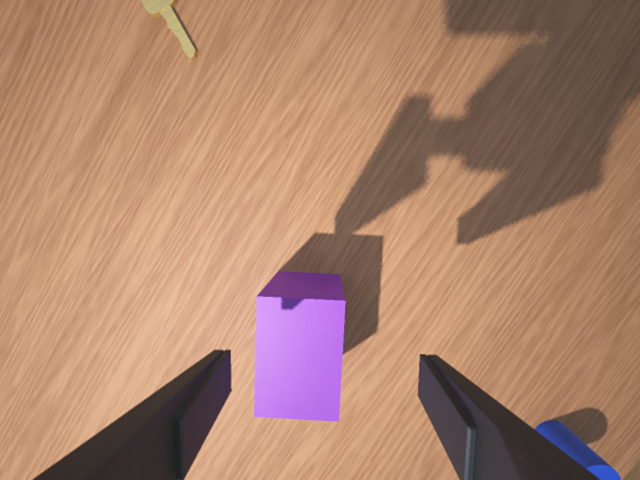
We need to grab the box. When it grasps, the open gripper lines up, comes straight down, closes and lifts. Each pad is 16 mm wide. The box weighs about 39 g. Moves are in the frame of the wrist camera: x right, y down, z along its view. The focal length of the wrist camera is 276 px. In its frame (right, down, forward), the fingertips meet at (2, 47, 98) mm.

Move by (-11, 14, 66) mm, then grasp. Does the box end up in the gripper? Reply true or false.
true

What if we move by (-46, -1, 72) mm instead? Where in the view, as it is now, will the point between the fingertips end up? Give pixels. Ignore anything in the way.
(248, 314)

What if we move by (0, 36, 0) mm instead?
(324, 474)

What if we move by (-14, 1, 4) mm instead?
(286, 369)

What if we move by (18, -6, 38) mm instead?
(360, 322)

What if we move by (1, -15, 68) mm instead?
(323, 293)

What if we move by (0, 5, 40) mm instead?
(323, 344)

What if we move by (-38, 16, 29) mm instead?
(240, 375)
